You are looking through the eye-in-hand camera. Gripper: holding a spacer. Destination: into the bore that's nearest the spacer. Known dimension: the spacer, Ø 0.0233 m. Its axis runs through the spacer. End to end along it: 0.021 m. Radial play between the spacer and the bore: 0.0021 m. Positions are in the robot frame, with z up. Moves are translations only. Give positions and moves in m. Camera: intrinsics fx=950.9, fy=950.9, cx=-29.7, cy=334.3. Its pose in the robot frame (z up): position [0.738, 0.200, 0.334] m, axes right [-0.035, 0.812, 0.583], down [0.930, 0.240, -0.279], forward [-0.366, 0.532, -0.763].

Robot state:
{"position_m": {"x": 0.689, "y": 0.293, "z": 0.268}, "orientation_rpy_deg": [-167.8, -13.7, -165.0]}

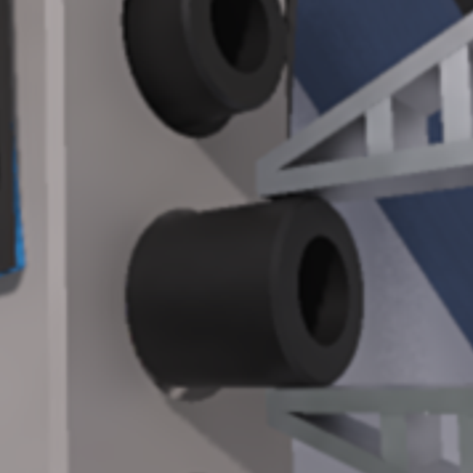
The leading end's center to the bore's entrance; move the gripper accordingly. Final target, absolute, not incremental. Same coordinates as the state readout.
{"x": 0.687, "y": 0.299, "z": 0.265}
